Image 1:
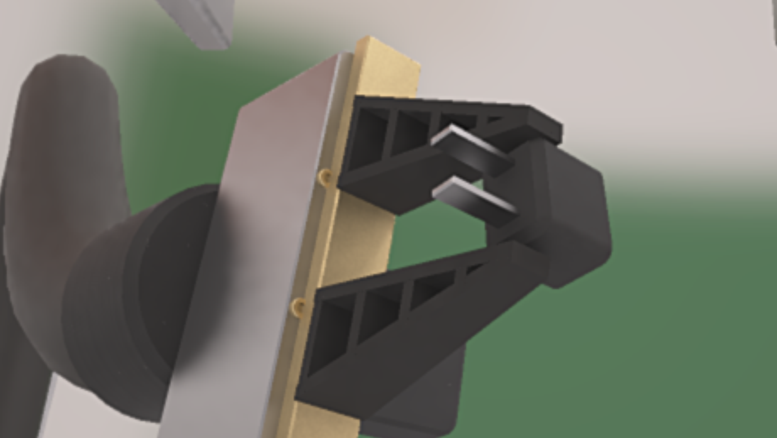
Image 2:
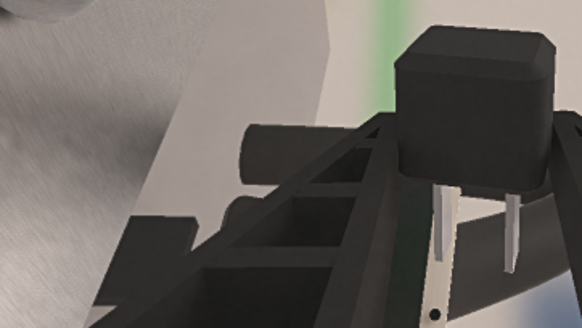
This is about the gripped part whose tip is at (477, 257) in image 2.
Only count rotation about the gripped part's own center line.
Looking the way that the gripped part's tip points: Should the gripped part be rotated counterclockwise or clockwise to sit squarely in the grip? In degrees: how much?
counterclockwise, 14.0 degrees
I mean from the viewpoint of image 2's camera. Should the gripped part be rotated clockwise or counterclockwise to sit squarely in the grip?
counterclockwise
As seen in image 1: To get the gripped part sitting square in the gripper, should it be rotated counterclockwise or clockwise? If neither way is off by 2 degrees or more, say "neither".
clockwise
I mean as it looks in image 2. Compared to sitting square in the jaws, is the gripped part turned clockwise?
yes
